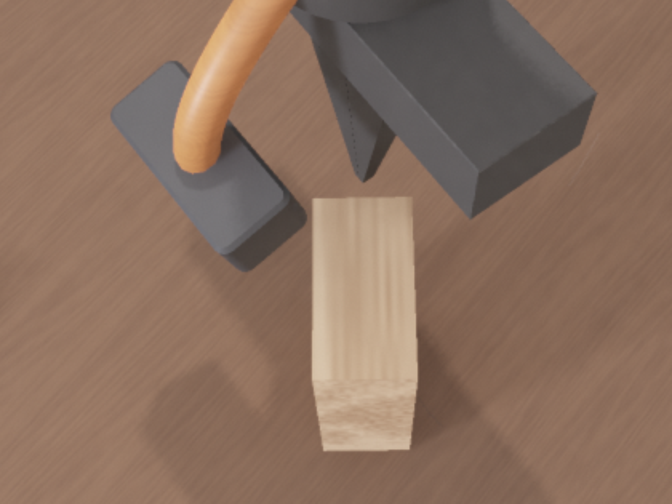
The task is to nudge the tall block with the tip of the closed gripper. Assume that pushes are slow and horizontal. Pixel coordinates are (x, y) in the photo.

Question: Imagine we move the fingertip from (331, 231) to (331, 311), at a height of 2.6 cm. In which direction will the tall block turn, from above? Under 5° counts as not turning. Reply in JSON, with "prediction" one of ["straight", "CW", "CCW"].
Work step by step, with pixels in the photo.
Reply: In the photo, it goes mostly down.
The center of mass is at (364, 332). Projected to the push's height, it's at (364, 349).
The push's line passes left of the center of mass.
Pushing down, left of the center of mass, turns it counterclockwise.
Answer: {"prediction": "CCW"}
